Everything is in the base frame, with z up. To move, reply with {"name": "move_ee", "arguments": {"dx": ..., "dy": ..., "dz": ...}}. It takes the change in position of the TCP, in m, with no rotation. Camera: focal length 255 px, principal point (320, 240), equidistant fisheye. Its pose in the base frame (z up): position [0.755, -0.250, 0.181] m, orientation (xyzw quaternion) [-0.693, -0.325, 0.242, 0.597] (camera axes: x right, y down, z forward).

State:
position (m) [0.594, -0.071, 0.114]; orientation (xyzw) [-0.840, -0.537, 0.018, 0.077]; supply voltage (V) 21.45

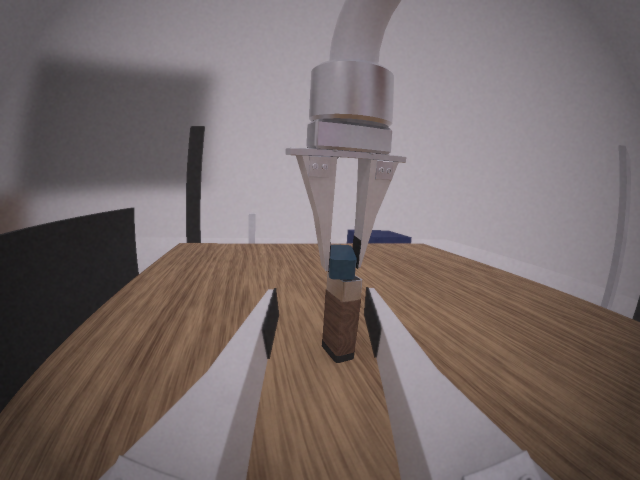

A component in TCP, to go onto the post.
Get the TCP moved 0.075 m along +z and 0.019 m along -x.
{"name": "move_ee", "arguments": {"dx": -0.019, "dy": 0.000, "dz": 0.075}}
